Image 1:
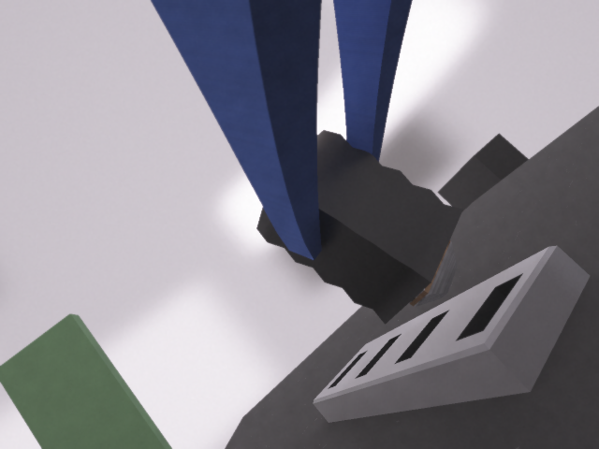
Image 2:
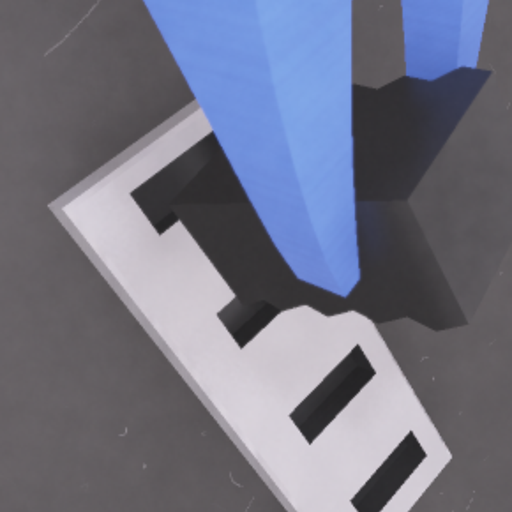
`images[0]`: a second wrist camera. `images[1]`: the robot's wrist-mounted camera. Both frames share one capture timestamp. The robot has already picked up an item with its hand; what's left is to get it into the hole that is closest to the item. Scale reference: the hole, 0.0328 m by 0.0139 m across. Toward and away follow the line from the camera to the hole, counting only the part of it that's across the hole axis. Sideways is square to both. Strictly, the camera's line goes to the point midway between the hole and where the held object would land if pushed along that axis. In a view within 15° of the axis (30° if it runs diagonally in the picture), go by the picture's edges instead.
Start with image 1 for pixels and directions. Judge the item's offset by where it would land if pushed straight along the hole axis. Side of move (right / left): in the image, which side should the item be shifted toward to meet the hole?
Right
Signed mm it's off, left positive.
4.5 mm
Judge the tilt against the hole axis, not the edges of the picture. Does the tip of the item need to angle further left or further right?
Further left
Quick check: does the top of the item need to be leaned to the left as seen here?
No.
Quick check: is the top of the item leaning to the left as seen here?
Yes.
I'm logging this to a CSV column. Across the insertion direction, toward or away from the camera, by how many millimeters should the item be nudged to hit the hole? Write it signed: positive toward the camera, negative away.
4.9
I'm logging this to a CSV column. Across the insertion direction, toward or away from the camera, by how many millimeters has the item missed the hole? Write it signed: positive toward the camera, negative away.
-4.9
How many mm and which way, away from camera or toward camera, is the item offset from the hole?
4.9 mm away from the camera.
